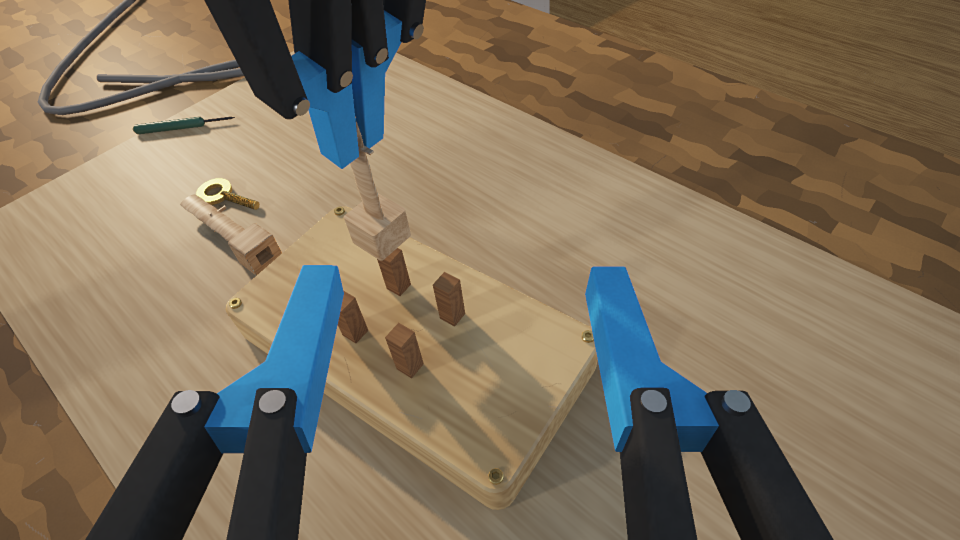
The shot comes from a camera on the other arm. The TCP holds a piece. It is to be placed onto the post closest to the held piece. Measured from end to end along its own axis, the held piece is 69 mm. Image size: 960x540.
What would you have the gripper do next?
Roll the piece 5 degrees counterclockwise, as seen from its tail end. Shift the piece 1 mm right and 1 mm to the far side. Then push it straight on.

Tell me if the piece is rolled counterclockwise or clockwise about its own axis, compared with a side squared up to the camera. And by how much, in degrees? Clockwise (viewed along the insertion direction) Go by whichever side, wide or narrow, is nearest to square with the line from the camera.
Counterclockwise, 32 degrees

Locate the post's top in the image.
(388,252)

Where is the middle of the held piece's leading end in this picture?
(382,238)

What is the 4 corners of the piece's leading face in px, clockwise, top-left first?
(351,242), (382,217), (412,235), (381,262)

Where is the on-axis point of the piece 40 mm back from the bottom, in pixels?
(357,158)

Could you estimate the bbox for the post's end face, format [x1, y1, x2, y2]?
[375, 242, 401, 262]

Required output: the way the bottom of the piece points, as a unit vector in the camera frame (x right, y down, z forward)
[0.07, 0.64, 0.77]

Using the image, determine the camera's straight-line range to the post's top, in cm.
23.2 cm

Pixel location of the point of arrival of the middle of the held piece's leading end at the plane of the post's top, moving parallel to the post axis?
(386,254)
